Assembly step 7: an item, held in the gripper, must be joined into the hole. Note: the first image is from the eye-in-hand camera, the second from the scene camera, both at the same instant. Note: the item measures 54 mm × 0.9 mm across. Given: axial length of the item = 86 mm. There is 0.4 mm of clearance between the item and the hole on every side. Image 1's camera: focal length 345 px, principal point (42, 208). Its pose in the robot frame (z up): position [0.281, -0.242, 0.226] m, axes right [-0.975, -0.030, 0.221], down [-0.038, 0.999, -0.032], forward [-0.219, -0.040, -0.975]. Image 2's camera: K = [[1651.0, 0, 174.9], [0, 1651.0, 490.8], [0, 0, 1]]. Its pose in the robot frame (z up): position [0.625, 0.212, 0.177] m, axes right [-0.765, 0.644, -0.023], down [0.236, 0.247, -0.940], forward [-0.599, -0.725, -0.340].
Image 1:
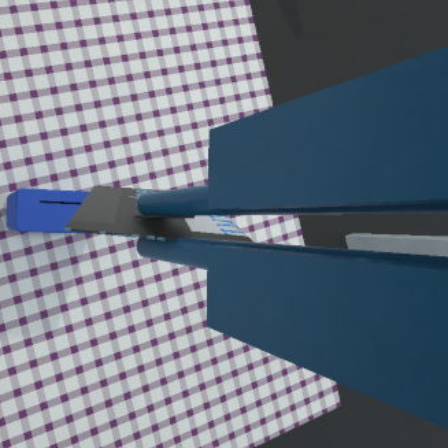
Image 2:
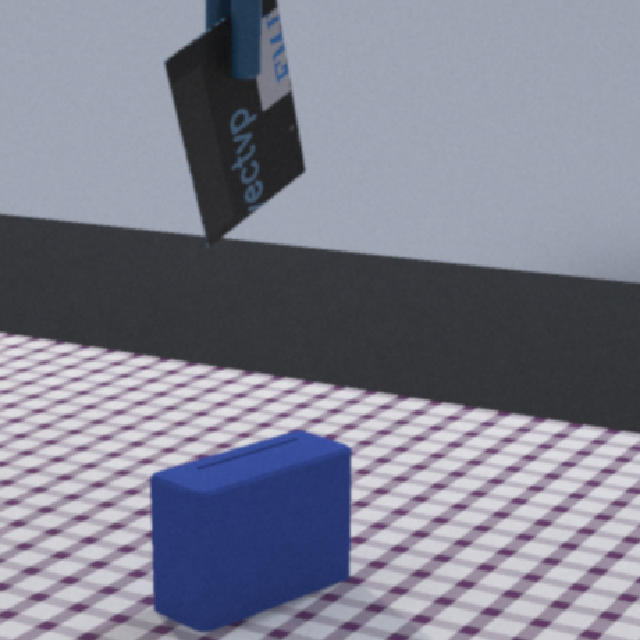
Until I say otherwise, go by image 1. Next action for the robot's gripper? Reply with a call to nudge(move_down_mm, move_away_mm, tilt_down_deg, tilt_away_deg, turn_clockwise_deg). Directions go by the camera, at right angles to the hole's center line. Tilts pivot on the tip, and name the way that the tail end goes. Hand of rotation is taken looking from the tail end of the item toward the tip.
nudge(1.2, -8.7, -10, 29, 0)

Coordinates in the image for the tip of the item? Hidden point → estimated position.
(145, 189)

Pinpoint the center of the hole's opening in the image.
(73, 203)

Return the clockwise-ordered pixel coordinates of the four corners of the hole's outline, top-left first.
(40, 200), (104, 203), (104, 205), (40, 202)

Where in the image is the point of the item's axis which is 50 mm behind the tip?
(150, 210)

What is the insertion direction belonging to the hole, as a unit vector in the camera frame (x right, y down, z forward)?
[-0.22, 0.03, 0.97]

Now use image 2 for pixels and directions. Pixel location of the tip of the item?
(257, 209)

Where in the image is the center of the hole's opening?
(248, 453)

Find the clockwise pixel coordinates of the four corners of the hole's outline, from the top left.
(197, 467), (294, 438), (297, 439), (199, 469)

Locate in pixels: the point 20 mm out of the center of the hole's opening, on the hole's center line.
(248, 406)

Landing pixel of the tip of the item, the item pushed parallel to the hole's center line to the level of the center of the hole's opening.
(258, 447)

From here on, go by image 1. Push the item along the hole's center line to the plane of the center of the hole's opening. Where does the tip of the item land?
(83, 200)

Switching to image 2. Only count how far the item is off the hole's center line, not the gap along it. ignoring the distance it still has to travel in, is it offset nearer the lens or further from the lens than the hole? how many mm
further from the lens, 7.7 mm

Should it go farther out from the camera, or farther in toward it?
Farther in toward the camera, 7.7 mm.
